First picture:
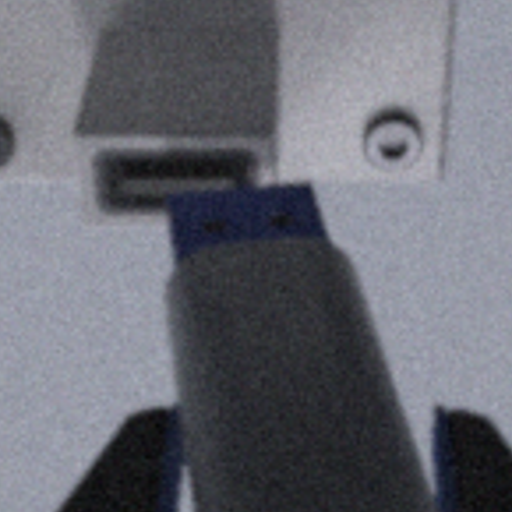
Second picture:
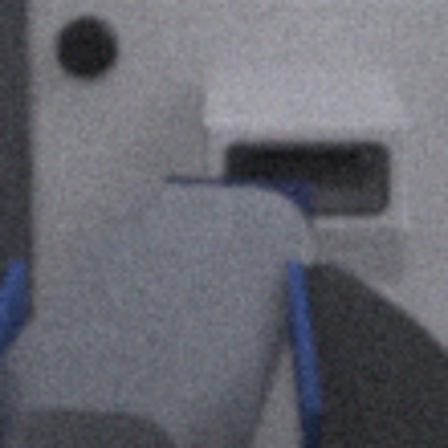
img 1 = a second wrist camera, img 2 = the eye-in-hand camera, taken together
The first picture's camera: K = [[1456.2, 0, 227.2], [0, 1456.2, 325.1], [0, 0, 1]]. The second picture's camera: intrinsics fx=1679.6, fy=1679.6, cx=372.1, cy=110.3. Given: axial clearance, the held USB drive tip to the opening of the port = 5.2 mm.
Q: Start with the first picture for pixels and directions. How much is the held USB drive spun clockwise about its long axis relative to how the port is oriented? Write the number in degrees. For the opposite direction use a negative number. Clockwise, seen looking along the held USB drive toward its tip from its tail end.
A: 0

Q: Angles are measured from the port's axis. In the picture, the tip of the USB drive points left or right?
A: left

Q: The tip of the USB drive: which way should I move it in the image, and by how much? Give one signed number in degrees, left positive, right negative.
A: -10°

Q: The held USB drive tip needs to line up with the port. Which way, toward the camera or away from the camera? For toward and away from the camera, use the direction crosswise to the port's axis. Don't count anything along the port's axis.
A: away
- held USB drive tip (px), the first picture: (239, 208)
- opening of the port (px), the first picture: (176, 182)
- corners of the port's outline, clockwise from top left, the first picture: (101, 156), (249, 156), (250, 207), (105, 207)
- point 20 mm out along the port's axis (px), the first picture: (155, 320)
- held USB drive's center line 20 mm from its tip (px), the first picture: (275, 358)
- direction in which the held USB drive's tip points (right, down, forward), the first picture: [-0.12, -0.60, 0.79]
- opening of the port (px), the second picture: (307, 179)
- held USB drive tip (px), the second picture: (239, 205)
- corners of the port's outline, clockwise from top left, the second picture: (231, 149), (382, 150), (380, 208), (231, 208)
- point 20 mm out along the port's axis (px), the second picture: (320, 258)
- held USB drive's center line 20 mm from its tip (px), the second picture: (193, 286)
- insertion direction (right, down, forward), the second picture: [-0.09, -0.25, 0.96]
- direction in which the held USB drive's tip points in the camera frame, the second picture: [0.08, -0.23, 0.97]
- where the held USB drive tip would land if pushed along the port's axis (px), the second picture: (239, 186)
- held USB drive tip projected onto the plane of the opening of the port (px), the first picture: (242, 176)
